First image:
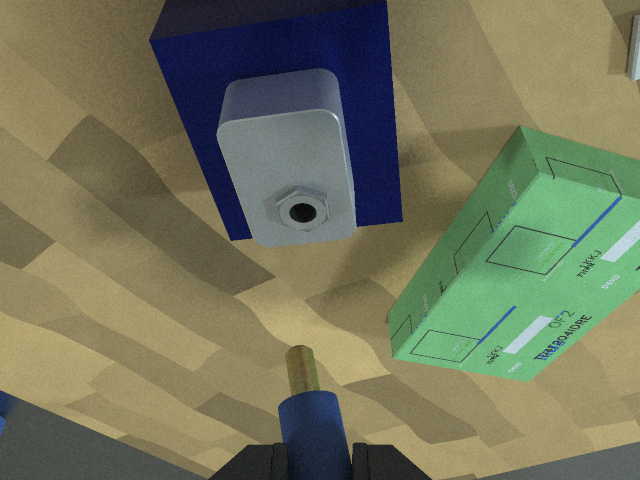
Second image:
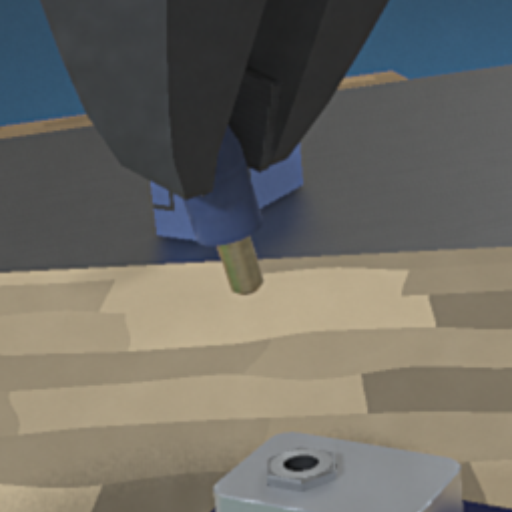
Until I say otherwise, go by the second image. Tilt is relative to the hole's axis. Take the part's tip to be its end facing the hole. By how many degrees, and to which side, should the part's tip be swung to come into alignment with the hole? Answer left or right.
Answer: 11 degrees, left

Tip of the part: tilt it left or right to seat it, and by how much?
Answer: Left by 11°

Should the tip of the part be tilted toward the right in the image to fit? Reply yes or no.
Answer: no

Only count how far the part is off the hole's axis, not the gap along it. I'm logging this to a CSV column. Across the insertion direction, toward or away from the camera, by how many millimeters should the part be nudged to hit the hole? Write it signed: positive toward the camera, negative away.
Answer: 6

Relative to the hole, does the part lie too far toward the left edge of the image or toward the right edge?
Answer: It lies too far toward the left edge.

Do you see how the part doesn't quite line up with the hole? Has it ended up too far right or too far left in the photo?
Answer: It's ended up too far left.

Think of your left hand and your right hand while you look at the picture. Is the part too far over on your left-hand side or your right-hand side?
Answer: It's too far over on the left-hand side.

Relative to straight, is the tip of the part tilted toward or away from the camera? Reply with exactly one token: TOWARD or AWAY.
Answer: AWAY
